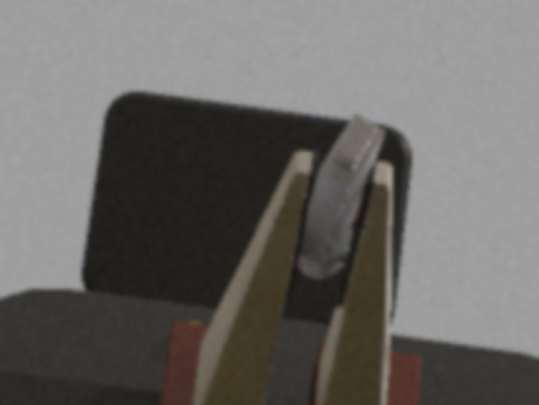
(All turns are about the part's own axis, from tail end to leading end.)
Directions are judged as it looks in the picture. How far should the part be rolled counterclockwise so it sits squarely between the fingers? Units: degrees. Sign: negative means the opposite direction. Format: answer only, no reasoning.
+24.4
